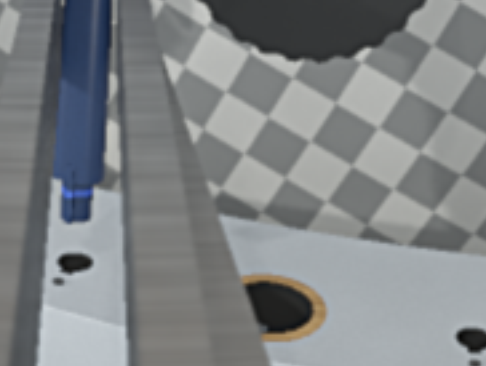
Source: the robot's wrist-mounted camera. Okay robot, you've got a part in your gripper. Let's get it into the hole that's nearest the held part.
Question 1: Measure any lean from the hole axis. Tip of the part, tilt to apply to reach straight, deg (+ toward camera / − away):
-11°

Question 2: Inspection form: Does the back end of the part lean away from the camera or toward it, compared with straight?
The back end leans 11° away from the camera.

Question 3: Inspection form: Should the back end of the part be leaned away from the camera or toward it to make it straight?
The back end should be leaned 11° toward the camera.
